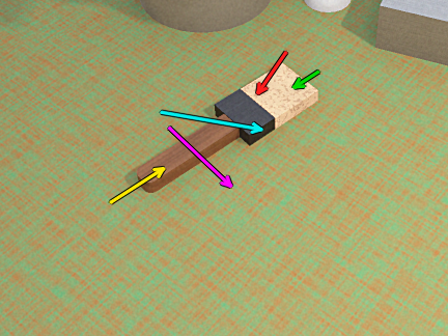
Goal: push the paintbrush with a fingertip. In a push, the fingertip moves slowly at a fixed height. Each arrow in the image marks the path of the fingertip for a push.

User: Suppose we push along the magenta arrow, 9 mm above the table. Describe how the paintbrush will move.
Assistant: It slides, and turns counterclockwise by about 40° (seen from above).
